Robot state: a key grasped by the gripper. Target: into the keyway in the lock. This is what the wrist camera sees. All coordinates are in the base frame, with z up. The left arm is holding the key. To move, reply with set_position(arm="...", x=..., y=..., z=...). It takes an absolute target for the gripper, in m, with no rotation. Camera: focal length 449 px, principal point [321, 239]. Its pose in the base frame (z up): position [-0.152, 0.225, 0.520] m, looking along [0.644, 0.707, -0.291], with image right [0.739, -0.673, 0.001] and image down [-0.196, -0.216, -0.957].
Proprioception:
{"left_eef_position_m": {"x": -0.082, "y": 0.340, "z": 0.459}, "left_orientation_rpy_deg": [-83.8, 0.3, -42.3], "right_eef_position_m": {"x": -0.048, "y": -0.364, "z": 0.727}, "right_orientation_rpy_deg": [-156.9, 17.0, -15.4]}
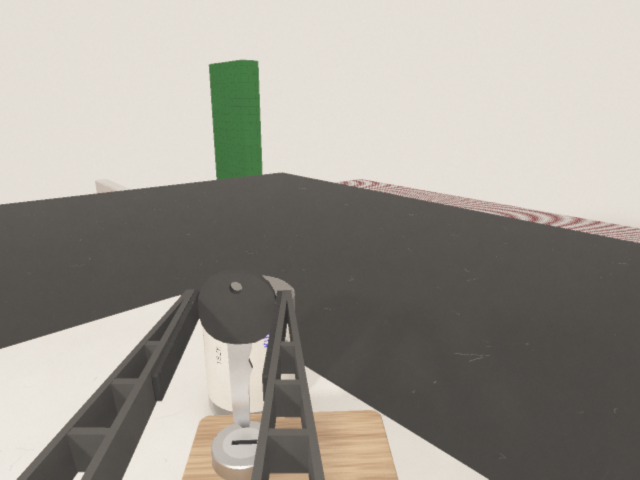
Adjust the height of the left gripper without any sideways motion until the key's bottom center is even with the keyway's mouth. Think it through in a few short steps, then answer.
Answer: Now at {"x": -0.082, "y": 0.340, "z": 0.459}
Move by {"x": 0.000, "y": 0.000, "z": -0.003}
x: -0.082 + 0.000 = -0.082
y: 0.340 + 0.000 = 0.340
z: 0.459 - 0.003 = 0.456
=> set_position(arm="left", x=-0.082, y=0.340, z=0.456)
